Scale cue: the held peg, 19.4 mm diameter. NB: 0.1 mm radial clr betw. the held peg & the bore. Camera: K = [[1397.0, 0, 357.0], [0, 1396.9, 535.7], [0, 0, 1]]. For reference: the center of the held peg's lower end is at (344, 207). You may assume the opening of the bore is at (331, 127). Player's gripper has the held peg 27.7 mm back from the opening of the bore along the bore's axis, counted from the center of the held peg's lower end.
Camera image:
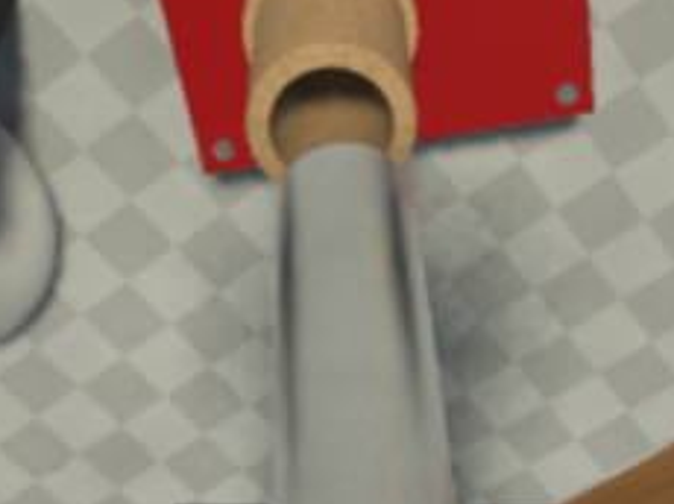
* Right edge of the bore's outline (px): (394, 126)
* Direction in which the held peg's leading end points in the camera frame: [-0.04, -0.68, 0.73]
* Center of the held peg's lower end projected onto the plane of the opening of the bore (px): (342, 120)
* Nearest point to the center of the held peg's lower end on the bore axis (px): (332, 215)

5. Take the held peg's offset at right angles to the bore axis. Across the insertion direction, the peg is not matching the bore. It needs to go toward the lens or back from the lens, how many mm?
Back from the lens, 1.2 mm.

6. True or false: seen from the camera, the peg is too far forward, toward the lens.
True

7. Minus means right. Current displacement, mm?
-1.7 mm

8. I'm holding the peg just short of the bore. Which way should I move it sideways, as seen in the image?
Left.

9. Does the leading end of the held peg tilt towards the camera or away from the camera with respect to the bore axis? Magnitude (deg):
1 degree towards
